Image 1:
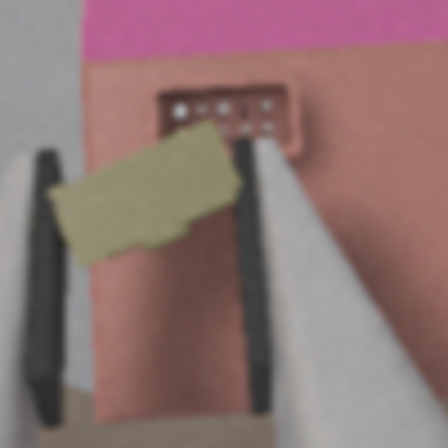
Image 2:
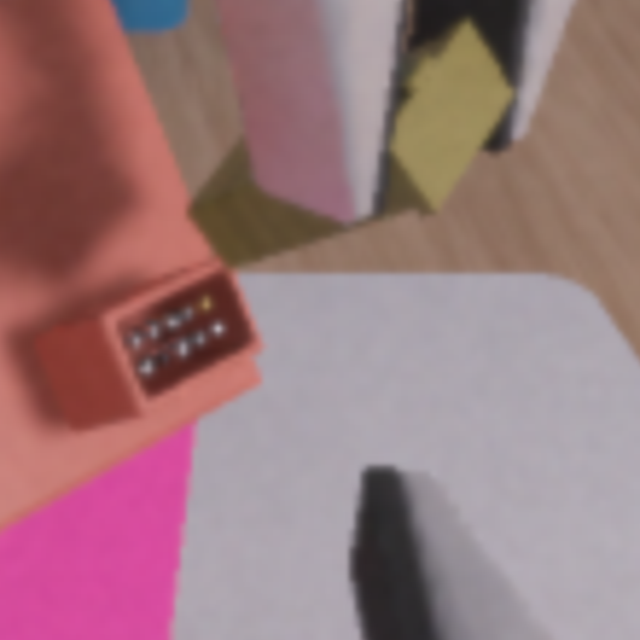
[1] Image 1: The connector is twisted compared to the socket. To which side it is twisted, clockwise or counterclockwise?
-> Counterclockwise

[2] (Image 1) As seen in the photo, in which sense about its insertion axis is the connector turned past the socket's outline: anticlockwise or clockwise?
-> anticlockwise

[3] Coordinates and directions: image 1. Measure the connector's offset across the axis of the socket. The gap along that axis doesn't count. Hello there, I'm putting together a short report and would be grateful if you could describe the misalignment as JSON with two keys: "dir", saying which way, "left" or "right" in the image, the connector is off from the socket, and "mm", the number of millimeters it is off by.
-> {"dir": "left", "mm": 9}

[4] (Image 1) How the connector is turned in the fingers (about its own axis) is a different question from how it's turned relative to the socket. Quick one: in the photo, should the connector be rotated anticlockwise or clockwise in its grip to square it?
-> It should be rotated clockwise in its grip.

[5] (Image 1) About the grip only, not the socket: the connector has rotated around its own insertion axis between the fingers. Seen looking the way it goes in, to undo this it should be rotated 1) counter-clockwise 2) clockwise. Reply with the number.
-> 2

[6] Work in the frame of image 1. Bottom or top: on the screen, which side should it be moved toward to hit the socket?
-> top

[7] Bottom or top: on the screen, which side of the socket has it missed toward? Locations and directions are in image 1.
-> bottom
